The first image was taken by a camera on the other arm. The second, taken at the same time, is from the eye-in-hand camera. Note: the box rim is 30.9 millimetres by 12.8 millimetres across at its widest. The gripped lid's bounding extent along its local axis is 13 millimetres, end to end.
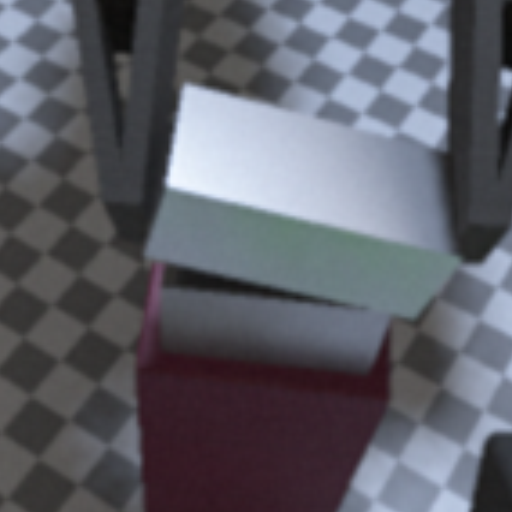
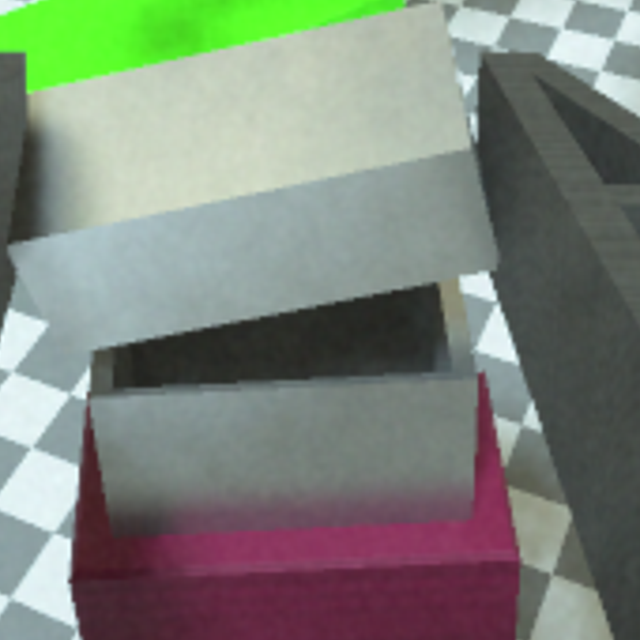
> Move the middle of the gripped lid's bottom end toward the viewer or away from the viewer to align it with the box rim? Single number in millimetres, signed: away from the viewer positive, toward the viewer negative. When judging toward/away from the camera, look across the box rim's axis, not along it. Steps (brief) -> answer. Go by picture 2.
Picture 2: lower end at (275, 234), box rim at (280, 326)
Picture 1: lower end at (283, 238), box rim at (278, 260)
Let g be the gap along the axis, d the offset away from picture 2's camera, and s the offset to the right in picture 2
s ≈ 0.1 mm
In picture 2 it looks 7.2 mm out along the axis: 0.67 g + 0.74 d = 7.2
In picture 1 it looks 2.9 mm out along the axis: 0.57 g - 0.81 d - 0.08 s = 2.9
Solving: g = 8.3 mm, d = 2.2 mm
=> -2.2
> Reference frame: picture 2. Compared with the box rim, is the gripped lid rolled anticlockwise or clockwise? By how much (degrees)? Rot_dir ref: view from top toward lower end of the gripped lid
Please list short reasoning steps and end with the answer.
Across its lower end, its midline runs from (73, 276) to (485, 191)
Matched to the box rim, that would run from (73, 276) to (485, 191)
So it's rolled about 0°
=> 0 degrees
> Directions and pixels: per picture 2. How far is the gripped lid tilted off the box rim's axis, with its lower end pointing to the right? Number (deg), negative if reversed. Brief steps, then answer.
Lower end at (275, 234)
10 mm back along its center line: (242, 149)
If it were straight, that would be at (269, 139)
The difference has a component of 27.1 px to the left
At about 12.97 px/mm, that's 27.1 / 12.97 = 2.1 mm
Its top leans asin(2.1 / 10) = 12° that way, so its lower end points to the right
=> 12
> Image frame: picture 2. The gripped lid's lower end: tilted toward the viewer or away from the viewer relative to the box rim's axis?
away
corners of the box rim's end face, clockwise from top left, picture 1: (172, 211), (392, 234), (392, 312), (160, 287)
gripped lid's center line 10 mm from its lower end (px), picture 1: (310, 187)
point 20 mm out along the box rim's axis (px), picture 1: (296, 164)
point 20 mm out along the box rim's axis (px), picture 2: (267, 141)
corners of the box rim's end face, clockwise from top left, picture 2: (99, 279), (456, 260), (478, 378), (87, 398)
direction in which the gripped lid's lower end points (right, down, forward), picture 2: [0.26, 0.78, 0.57]
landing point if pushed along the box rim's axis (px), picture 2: (280, 306)
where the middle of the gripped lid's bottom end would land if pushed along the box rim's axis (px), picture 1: (277, 273)
